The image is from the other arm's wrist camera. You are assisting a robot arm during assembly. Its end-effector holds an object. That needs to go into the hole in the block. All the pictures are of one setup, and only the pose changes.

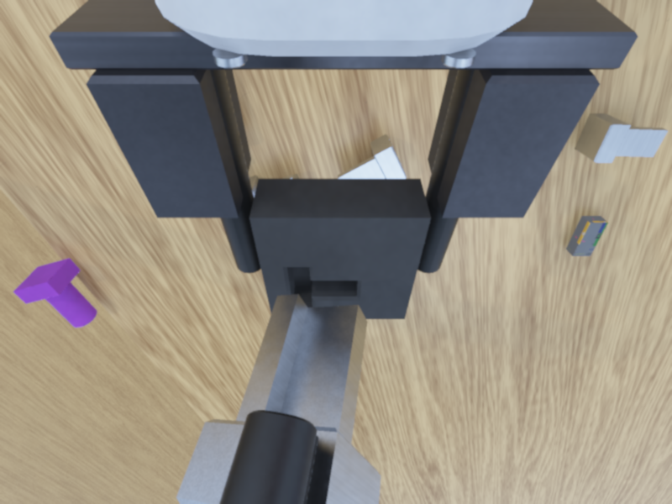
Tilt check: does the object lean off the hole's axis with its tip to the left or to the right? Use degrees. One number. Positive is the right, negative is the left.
9.9
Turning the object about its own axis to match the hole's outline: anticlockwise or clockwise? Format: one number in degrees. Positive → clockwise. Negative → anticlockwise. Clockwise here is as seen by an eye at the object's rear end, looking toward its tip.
20.4
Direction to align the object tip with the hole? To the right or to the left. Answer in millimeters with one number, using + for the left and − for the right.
1.1
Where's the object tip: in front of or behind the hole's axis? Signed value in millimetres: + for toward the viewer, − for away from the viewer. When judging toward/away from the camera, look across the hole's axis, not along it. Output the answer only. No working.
6.5
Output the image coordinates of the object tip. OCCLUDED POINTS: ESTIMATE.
x=327, y=315

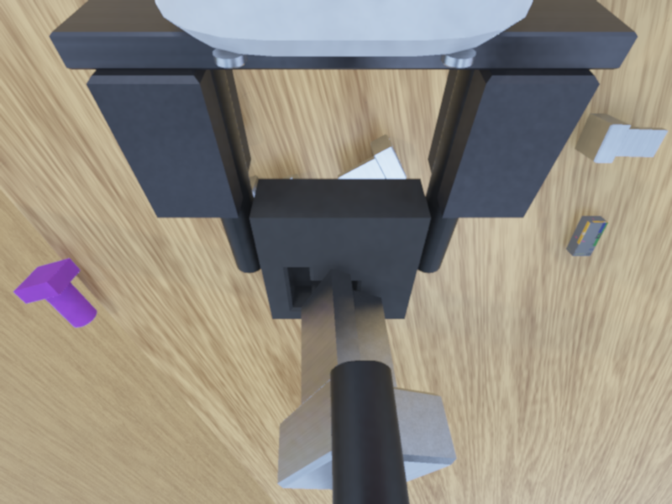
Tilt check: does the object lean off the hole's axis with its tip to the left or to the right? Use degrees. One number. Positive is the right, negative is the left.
-3.4
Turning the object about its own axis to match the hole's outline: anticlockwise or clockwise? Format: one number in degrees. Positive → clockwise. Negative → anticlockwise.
-27.3
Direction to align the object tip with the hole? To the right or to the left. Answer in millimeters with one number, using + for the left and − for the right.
6.7
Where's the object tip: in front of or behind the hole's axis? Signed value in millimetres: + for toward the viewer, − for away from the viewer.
0.0
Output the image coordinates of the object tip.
x=345, y=297

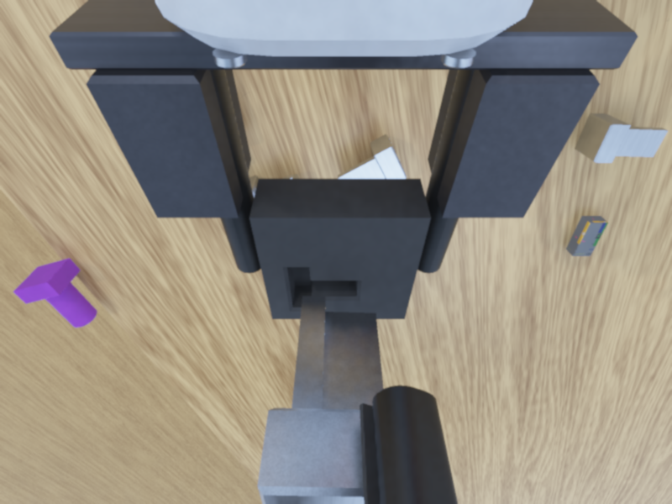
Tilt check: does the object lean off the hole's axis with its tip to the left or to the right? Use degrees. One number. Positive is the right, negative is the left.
0.5
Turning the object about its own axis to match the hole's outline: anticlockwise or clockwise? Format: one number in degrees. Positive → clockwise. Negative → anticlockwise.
-1.9
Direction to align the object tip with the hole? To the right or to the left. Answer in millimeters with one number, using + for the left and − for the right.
4.6
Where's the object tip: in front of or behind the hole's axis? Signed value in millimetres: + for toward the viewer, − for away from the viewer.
0.2
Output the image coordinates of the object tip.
x=338, y=321
